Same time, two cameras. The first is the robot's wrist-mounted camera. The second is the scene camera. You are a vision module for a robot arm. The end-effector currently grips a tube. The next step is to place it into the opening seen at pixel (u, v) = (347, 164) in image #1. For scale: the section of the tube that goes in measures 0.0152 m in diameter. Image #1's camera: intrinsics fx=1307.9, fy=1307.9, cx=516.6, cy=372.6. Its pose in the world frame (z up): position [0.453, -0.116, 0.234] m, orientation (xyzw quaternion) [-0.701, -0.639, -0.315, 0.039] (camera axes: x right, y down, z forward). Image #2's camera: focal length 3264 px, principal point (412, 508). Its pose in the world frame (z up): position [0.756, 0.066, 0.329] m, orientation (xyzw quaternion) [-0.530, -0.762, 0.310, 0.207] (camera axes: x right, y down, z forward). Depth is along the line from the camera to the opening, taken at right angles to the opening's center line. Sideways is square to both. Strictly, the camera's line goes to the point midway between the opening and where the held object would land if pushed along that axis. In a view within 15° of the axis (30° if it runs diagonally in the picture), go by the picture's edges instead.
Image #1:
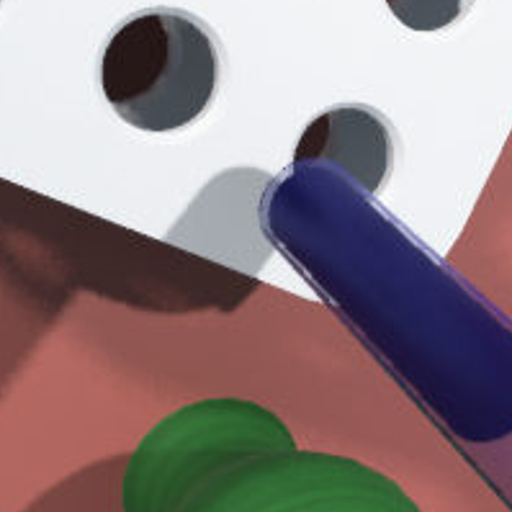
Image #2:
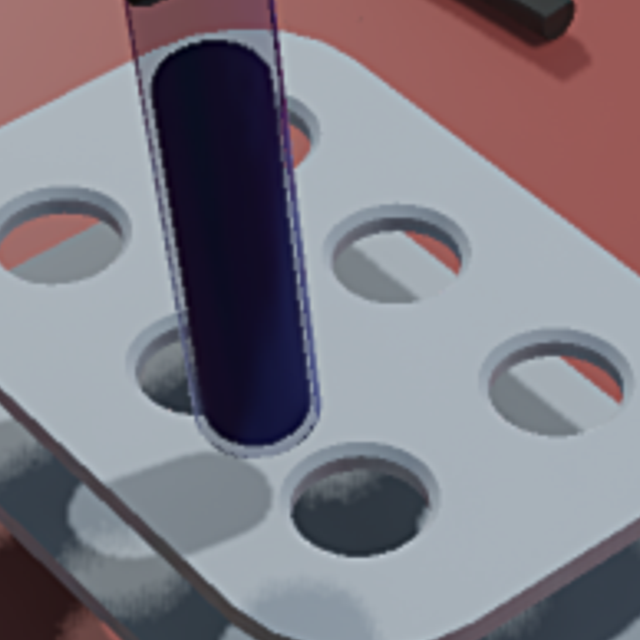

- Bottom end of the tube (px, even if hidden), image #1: (305, 204)
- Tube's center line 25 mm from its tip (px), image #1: (378, 277)
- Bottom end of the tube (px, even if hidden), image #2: (258, 411)
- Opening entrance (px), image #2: (359, 498)
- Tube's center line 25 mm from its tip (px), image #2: (239, 277)
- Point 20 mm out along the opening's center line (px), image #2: (355, 379)
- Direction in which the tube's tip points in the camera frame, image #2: [0.05, 0.58, 0.81]
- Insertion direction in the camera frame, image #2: [0.01, 0.69, 0.72]
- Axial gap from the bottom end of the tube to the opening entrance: 12.5 mm
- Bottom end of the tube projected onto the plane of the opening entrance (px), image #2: (263, 485)
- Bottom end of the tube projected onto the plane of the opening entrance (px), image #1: (276, 184)

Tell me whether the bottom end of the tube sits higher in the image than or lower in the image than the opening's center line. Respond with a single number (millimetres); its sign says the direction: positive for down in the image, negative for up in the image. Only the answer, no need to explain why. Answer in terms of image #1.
8.5

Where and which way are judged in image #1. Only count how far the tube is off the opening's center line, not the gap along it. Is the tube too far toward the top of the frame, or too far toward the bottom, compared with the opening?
Too far toward the bottom

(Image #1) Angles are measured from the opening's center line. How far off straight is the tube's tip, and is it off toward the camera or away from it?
5.8°, toward the camera

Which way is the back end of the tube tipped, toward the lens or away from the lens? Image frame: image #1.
Away from the lens

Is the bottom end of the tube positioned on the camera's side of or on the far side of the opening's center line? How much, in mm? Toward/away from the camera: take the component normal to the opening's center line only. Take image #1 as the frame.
8.4 mm to the camera's side

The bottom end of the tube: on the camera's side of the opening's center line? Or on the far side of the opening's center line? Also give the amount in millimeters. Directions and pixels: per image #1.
8.4 mm to the camera's side

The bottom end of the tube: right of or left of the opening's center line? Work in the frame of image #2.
Left

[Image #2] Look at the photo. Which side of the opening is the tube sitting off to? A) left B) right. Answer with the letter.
A
